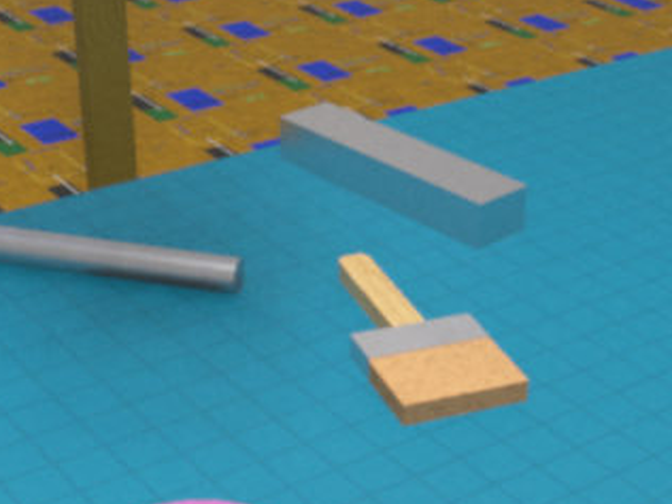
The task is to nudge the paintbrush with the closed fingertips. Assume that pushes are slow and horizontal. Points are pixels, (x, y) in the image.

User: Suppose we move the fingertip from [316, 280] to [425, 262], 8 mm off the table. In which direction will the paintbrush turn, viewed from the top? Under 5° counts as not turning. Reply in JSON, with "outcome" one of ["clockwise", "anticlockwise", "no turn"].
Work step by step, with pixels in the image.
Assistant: In the image, it goes mostly right.
The center of mass is at [418, 344].
The push's line passes above the center of mass.
Pushing right, above the center of mass, turns it clockwise.
Answer: {"outcome": "clockwise"}
